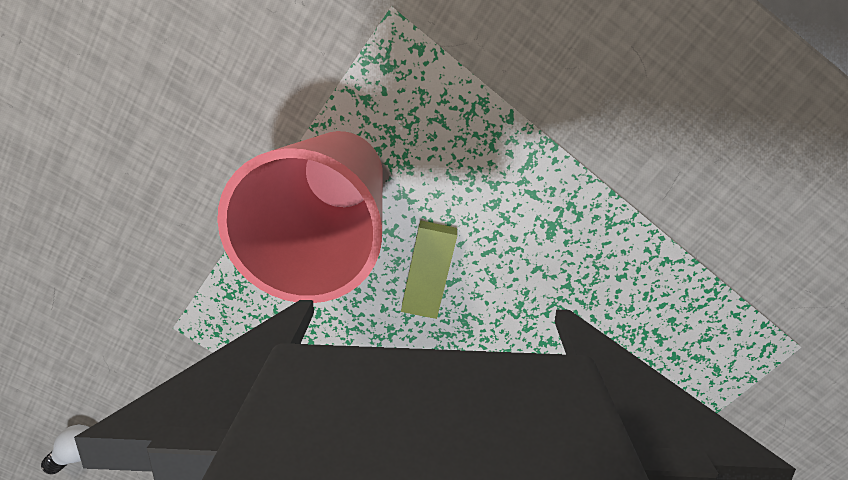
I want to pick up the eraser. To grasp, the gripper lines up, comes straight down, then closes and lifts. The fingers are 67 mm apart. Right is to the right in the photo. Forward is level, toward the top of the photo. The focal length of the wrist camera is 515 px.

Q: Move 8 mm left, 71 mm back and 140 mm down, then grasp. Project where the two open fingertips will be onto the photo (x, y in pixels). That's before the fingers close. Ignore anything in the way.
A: (366, 294) and (481, 299)

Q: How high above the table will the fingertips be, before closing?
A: 7 mm

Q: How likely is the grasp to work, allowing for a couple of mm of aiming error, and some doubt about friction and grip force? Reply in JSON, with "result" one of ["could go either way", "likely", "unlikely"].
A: {"result": "likely"}
